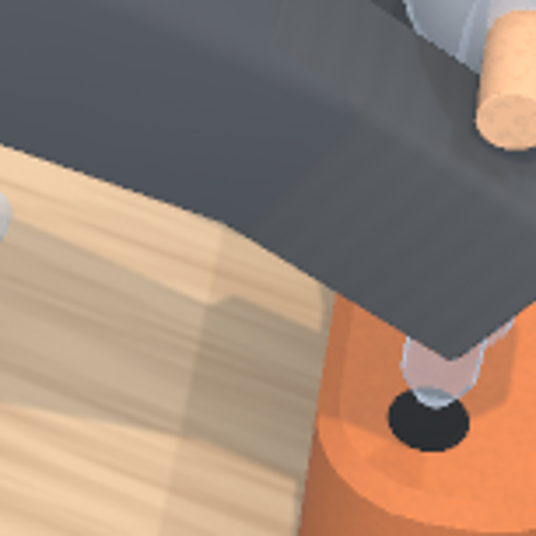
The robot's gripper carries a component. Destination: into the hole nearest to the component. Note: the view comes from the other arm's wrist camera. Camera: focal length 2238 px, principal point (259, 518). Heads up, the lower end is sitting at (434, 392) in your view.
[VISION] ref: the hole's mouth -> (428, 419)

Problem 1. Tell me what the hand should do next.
It's lined up and straight, so push it straight in.

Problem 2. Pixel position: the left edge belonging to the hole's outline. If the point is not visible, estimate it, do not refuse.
(388, 410)

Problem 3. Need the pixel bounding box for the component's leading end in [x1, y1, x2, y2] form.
[415, 377, 453, 407]

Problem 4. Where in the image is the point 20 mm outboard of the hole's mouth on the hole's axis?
(465, 250)

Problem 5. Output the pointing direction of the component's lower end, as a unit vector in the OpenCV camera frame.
[-0.08, 0.58, 0.81]

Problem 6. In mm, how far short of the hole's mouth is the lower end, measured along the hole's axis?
3 mm

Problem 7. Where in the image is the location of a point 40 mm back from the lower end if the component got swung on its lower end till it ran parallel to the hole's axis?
(518, 5)

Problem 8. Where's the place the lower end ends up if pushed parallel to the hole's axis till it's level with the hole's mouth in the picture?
(428, 417)

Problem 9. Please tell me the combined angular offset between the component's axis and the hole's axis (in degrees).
0°
